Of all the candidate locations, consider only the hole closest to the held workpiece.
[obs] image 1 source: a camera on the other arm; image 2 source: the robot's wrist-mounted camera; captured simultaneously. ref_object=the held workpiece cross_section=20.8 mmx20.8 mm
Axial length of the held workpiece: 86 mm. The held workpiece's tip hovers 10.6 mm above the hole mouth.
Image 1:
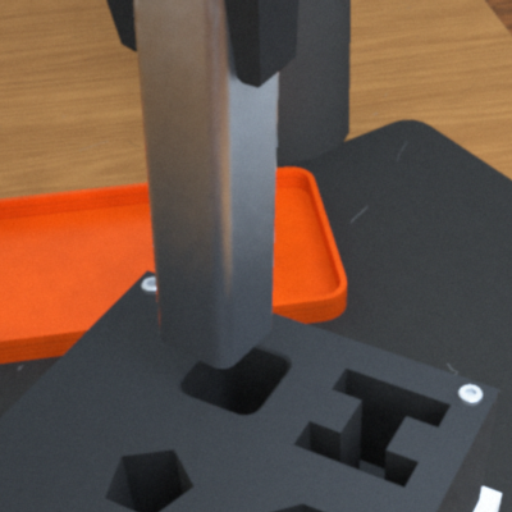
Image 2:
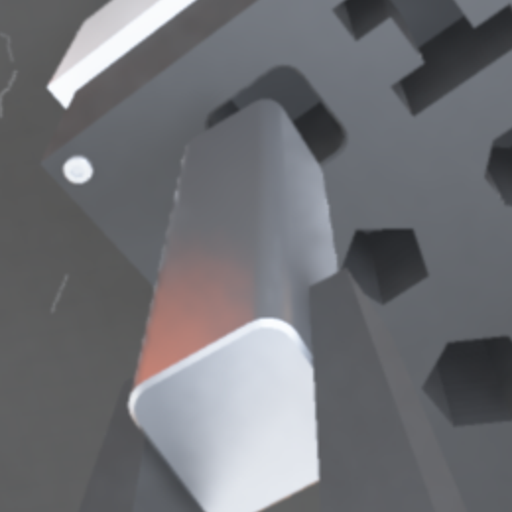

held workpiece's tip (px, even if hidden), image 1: (216, 332)
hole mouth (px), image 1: (235, 373)
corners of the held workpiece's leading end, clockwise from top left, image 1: (157, 338), (208, 296), (274, 326), (224, 372)
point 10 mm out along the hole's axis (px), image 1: (232, 343)
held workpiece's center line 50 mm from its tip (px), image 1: (211, 143)
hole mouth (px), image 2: (276, 132)
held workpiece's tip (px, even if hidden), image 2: (253, 164)
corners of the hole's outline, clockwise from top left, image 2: (199, 123), (287, 60), (352, 142), (266, 201)
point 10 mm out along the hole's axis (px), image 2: (277, 152)
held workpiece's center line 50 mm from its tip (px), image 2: (250, 282)
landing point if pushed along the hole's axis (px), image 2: (253, 142)
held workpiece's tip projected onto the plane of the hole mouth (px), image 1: (220, 364)
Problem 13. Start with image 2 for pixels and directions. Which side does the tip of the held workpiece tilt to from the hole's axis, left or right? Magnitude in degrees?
0 degrees
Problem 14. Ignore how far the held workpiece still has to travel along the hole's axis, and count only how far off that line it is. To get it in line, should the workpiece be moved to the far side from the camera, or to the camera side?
To the camera side, 2.0 mm.
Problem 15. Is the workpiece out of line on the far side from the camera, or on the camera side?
On the far side from the camera, 2.0 mm.
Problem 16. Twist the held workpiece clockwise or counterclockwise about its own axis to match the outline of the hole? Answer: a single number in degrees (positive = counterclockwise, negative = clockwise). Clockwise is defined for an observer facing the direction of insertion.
6
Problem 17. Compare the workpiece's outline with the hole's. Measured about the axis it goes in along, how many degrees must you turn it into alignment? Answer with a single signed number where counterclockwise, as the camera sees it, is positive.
+6 degrees
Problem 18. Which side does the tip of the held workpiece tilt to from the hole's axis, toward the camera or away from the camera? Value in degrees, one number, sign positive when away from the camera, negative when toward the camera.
4
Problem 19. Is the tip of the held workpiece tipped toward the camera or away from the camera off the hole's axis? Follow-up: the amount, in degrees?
away, 4 degrees
